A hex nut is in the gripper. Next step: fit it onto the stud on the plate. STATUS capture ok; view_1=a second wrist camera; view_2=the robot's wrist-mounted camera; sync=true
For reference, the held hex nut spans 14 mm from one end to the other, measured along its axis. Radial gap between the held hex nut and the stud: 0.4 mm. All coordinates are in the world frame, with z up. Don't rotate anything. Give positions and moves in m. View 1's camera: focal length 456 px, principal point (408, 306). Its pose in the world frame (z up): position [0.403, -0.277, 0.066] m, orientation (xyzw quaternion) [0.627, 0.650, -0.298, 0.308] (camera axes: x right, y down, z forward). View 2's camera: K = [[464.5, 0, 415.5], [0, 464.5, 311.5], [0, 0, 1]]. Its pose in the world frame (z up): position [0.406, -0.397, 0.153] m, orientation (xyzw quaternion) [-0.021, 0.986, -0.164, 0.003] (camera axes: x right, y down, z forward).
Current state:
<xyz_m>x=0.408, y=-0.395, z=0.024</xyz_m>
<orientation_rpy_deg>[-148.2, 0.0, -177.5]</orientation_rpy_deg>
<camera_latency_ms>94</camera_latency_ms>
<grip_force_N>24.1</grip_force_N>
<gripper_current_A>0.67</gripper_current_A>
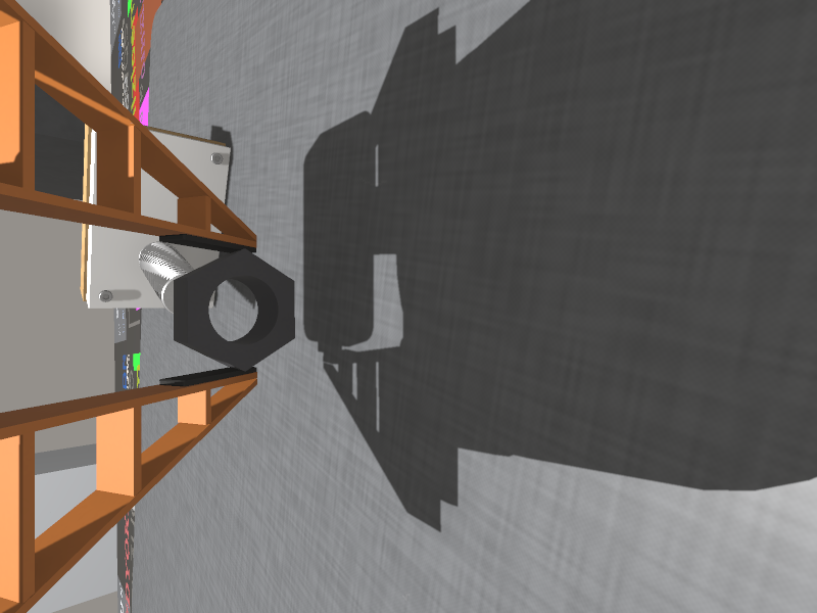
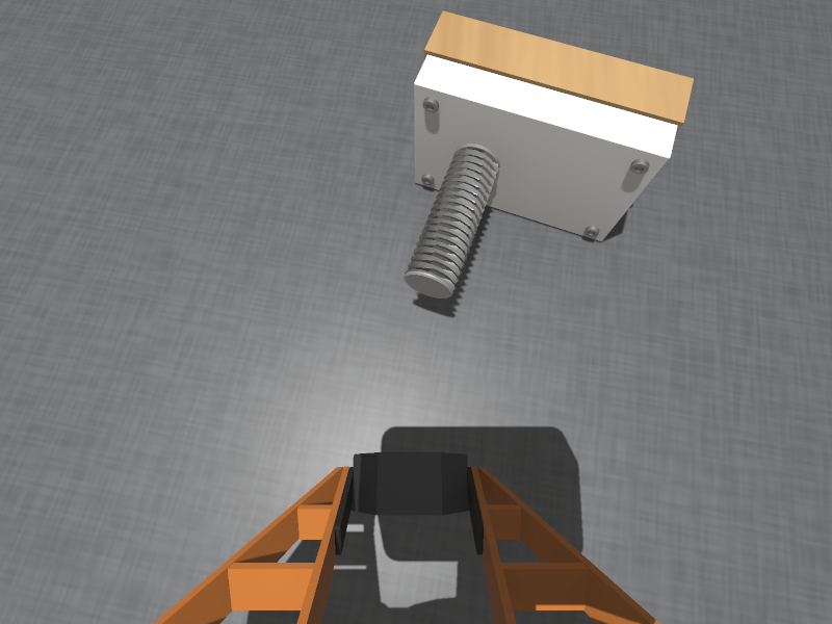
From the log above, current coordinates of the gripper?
x=0.408, y=-0.395, z=0.024

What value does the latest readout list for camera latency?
94 ms

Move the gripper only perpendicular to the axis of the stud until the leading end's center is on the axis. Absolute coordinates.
x=0.419, y=-0.399, z=0.023
